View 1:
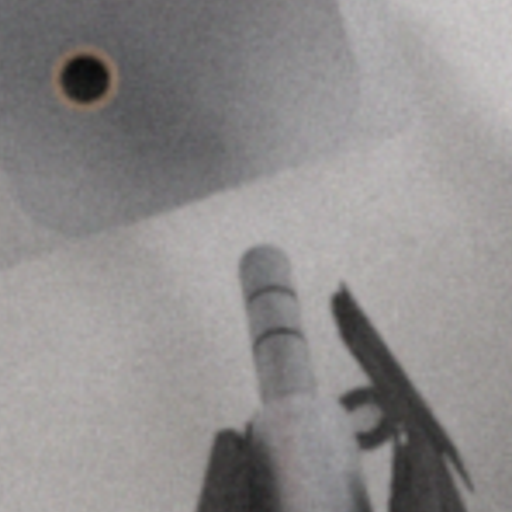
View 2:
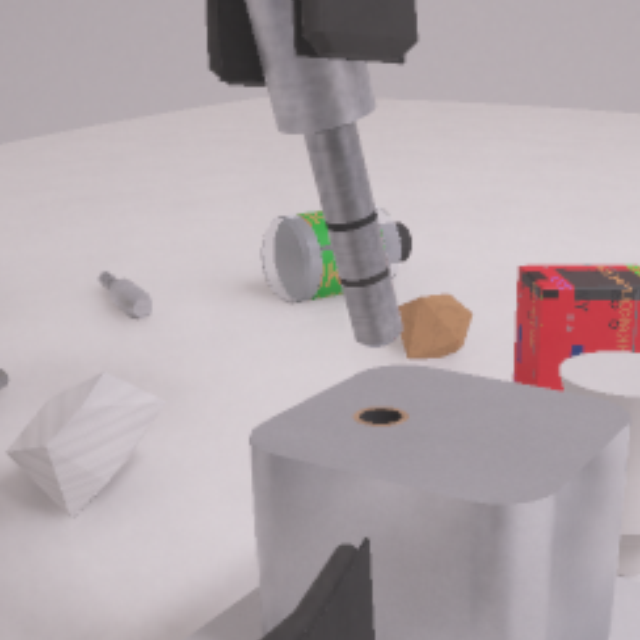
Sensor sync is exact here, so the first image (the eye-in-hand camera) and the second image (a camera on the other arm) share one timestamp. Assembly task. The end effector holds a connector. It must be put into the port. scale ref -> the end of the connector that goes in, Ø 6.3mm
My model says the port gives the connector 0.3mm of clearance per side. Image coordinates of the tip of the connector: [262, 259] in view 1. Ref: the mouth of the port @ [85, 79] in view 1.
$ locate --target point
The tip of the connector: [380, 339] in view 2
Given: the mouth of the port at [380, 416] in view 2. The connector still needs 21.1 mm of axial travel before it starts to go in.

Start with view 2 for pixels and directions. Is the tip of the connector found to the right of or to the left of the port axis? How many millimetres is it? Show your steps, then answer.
Tip at [380, 339], port at [380, 416]
Gap along the axis ≈ 21.1 mm
Pushed straight in, it lands at [380, 489]
Its miss has a component of 0.4 px to the left
Scale that way ≈ 6.8 px/mm
Offset = 0.4 / 6.8 = 0.1 mm
Answer: Left, 0.1 mm

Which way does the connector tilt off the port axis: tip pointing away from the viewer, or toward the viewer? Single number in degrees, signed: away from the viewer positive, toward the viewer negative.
10

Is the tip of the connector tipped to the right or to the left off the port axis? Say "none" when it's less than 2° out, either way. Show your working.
Tip at [380, 339]
30 mm back along its center line: [326, 116]
If it were straight, that would be at [382, 103]
The difference has a component of 54.4 px to the left
At about 8.39 px/mm, that's 54.4 / 8.39 = 6.5 mm
Its tail end leans asin(6.5 / 30) = 13° that way, so its tip points to the right
Answer: Right

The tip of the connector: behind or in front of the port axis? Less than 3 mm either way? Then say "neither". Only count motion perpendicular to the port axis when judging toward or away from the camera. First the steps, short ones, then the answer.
View 2: tip at [380, 339], port at [380, 416]
View 1: tip at [262, 259], port at [85, 79]
Let g be the gap along the axis, d the offset away from view 2's camera, and s the offset to the right in view 2
s ≈ -0.1 mm
In view 2 it looks 9.9 mm out along the axis: 0.94 g + 0.35 d = 9.9
In view 1 it looks 21.1 mm across the axis (right is positive): -0.75 d + 0.66 s = 21.1
Solving: g = 21.0 mm, d = -28.2 mm
Answer: In front

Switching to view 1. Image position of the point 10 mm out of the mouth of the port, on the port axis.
[85, 96]

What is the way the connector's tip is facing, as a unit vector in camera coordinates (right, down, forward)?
[-0.05, -0.65, 0.76]

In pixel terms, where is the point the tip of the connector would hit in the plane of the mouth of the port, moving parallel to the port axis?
[240, 205]
